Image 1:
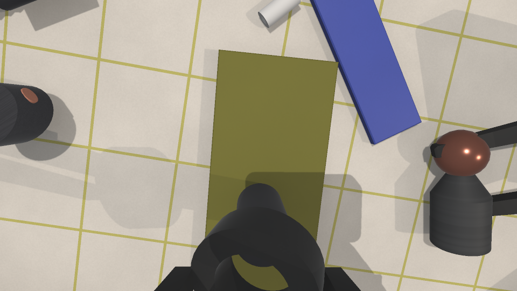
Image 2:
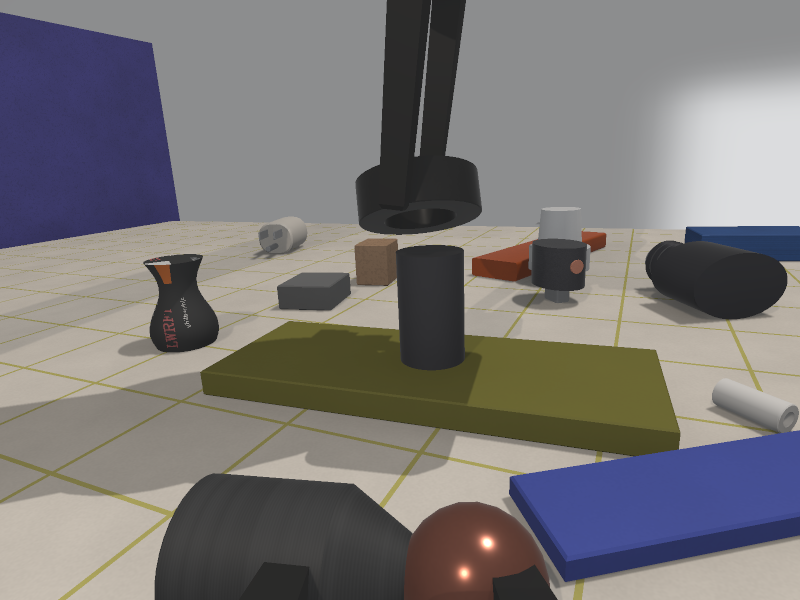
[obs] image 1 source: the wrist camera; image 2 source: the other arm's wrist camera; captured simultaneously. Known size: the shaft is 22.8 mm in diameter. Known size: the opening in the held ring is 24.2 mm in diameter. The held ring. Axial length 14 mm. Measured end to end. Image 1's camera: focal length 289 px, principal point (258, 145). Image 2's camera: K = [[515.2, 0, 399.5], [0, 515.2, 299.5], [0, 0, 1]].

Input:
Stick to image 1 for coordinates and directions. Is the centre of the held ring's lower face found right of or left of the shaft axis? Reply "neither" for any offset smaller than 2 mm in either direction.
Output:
neither
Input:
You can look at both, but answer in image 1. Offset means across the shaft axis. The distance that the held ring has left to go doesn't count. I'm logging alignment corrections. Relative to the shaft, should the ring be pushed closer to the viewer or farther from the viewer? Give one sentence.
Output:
It should be pushed closer to the viewer.
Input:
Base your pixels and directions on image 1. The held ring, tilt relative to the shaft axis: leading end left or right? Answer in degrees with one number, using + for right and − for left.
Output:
21
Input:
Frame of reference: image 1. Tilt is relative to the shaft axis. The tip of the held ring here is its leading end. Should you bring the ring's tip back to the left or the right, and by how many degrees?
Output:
The left, 21°
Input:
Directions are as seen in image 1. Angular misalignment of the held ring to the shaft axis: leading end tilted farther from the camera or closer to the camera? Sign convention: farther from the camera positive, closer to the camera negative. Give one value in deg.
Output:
-6
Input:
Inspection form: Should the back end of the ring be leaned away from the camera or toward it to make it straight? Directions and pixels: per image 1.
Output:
The back end should be leaned 6° toward the camera.
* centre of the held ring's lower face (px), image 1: (264, 260)
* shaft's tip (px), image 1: (264, 238)
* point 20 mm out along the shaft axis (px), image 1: (268, 267)
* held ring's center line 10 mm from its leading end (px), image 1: (254, 281)
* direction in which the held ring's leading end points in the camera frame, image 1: [0.30, -0.27, 0.91]
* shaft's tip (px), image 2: (429, 250)
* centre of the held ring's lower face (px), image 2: (420, 219)
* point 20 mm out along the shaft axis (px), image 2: (427, 190)
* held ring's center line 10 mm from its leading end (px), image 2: (417, 190)
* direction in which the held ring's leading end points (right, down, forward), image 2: [0.10, 0.99, -0.11]
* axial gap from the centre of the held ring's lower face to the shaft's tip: 10 mm
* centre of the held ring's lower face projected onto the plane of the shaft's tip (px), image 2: (421, 250)
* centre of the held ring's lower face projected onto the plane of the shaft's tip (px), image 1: (262, 246)
